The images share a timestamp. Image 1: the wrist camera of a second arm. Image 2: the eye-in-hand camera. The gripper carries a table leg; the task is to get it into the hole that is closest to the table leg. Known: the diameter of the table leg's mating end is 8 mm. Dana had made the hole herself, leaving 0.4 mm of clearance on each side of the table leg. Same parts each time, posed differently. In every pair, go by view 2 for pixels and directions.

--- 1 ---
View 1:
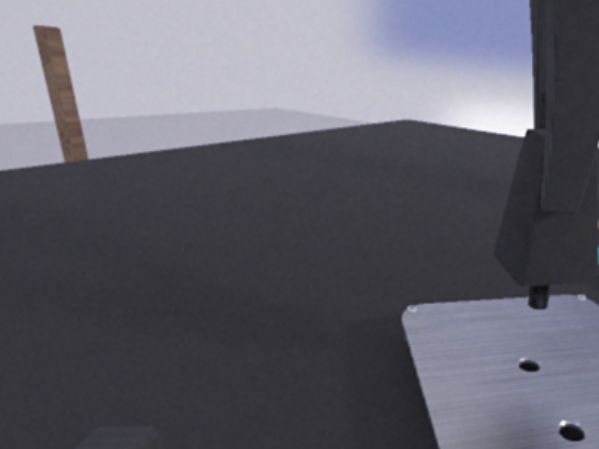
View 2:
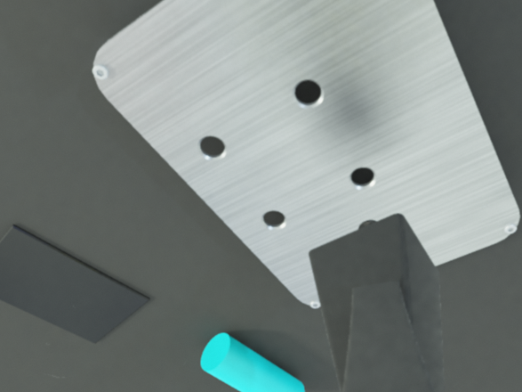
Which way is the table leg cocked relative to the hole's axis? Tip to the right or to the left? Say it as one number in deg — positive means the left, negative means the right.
0
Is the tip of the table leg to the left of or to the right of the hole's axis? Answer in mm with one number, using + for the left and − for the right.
0.0
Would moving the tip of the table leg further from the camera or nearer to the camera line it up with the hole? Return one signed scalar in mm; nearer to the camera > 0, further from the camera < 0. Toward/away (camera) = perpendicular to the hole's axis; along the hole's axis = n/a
0.0
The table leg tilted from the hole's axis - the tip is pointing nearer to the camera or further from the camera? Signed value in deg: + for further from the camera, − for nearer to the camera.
0
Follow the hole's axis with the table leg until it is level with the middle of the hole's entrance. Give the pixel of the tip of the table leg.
(362, 178)
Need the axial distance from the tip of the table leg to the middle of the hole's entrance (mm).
27.0

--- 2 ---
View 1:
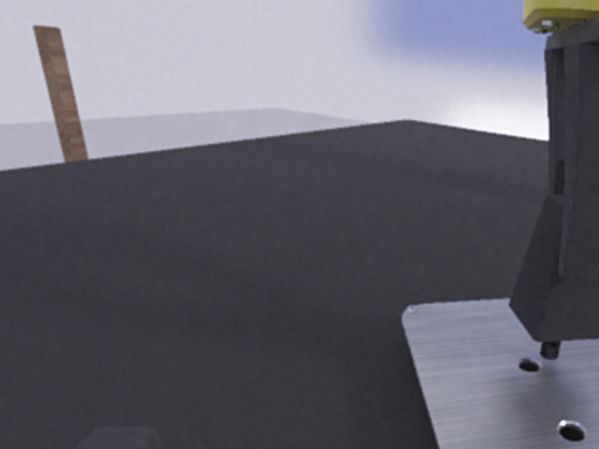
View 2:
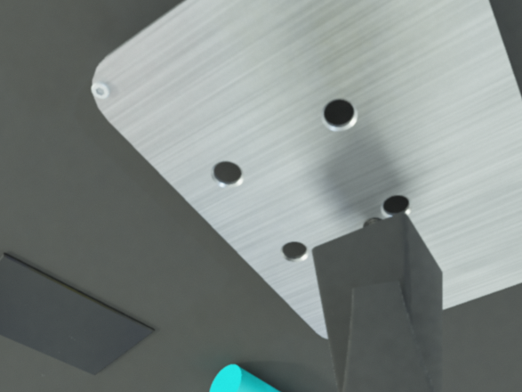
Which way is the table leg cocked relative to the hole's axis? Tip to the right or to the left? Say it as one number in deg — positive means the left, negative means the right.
-2
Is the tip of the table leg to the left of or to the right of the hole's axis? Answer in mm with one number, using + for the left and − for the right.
+7.9
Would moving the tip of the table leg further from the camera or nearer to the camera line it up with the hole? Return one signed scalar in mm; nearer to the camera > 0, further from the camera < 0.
+3.4
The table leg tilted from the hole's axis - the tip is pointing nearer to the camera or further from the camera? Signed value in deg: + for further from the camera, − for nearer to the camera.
-1
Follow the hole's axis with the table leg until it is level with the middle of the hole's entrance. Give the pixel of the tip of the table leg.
(373, 219)
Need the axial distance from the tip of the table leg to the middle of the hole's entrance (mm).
3.0

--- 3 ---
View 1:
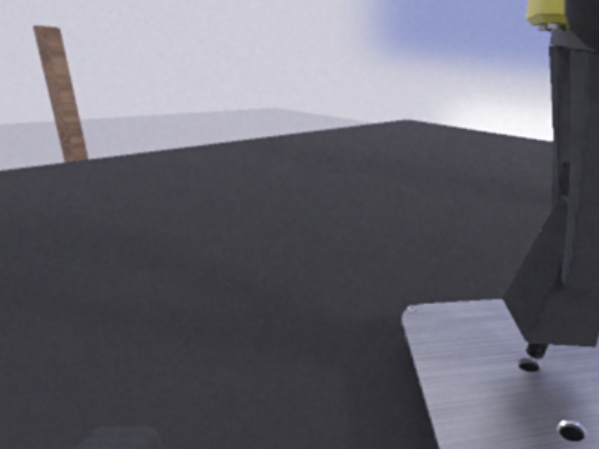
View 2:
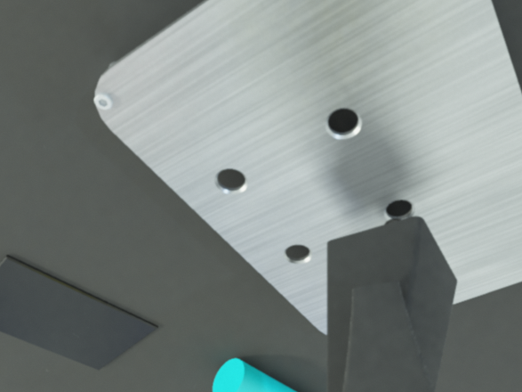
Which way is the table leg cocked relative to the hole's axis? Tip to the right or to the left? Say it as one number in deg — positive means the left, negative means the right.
-11
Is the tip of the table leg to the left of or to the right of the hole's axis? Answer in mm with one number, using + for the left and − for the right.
+2.1
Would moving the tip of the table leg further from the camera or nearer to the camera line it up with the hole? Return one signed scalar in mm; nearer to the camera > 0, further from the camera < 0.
+2.9
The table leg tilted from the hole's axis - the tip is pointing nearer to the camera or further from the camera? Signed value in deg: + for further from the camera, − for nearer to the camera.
+4
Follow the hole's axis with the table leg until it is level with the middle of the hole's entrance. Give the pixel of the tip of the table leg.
(394, 218)
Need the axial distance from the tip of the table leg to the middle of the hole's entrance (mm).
3.6
